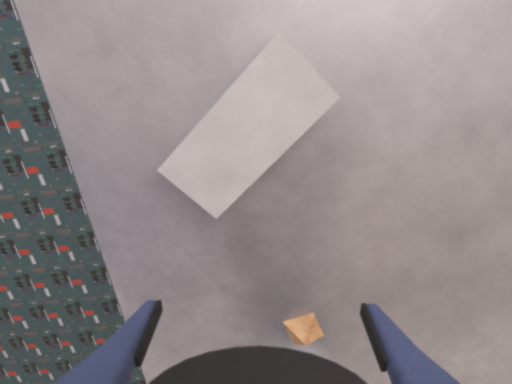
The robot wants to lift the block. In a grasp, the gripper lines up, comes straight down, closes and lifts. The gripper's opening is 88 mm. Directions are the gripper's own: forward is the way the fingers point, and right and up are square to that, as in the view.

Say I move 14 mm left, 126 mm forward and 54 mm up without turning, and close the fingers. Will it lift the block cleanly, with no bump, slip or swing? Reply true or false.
false

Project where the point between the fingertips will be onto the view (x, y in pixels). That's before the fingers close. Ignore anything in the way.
[243, 126]
